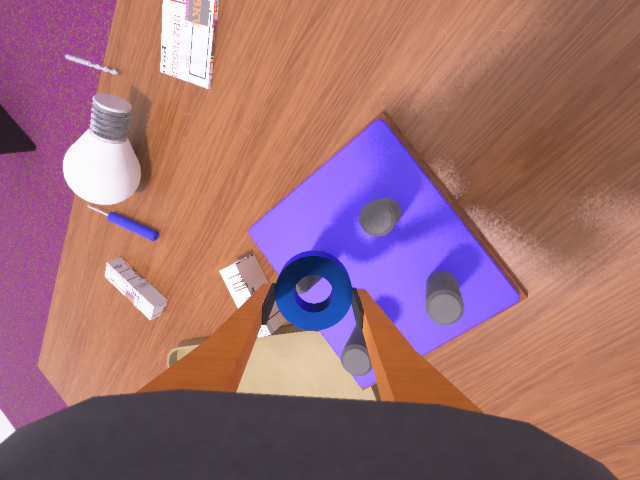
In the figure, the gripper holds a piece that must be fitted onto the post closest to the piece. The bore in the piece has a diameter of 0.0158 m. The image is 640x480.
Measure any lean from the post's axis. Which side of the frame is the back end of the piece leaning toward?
Right
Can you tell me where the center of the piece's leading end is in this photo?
(314, 285)
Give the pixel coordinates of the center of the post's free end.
(295, 279)
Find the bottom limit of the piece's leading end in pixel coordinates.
(313, 320)
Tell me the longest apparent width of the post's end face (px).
26 px
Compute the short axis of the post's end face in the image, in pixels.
24 px
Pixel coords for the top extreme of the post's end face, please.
(295, 266)
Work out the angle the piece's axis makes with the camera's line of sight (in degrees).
17°
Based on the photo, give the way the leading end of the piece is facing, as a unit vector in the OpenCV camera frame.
[0.03, -0.18, 0.98]
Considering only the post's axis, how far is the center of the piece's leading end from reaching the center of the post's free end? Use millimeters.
9 mm
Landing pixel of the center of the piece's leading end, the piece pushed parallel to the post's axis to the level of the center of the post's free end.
(319, 280)
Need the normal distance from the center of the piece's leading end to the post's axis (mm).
11 mm
